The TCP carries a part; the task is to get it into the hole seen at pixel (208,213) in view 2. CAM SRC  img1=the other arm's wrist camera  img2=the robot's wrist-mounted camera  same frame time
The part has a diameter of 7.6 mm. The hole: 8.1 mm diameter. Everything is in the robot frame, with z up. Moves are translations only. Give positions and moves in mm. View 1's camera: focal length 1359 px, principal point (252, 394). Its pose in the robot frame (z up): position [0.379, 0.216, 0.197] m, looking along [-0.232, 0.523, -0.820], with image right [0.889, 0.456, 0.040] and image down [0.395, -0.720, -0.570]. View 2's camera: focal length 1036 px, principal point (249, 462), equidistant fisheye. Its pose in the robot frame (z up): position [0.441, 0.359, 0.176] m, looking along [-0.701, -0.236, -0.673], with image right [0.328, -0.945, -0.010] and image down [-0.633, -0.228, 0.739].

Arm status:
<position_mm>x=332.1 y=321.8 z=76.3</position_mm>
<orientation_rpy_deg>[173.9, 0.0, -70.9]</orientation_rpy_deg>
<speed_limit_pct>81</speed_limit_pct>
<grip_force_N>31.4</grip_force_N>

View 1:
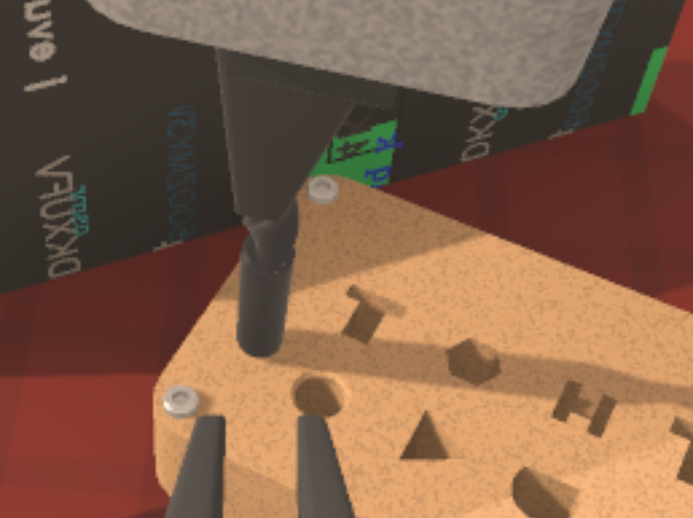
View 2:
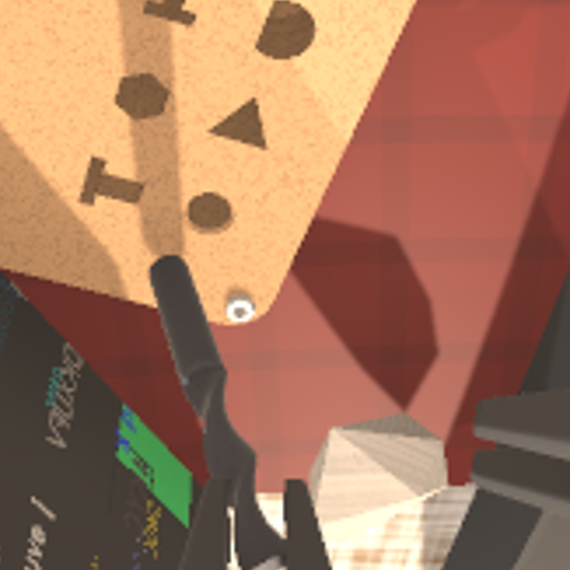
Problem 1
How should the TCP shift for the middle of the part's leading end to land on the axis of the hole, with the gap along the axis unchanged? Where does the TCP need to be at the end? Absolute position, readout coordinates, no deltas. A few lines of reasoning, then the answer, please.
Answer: Now at x=332.1 y=321.8 z=76.3
Move by x=13.0 y=-3.7 z=0.0
x: 332.1 + 13.0 = 345.1
y: 321.8 - 3.7 = 318.1
z: 76.3 + 0.0 = 76.3
Answer: x=345.1 y=318.1 z=76.3
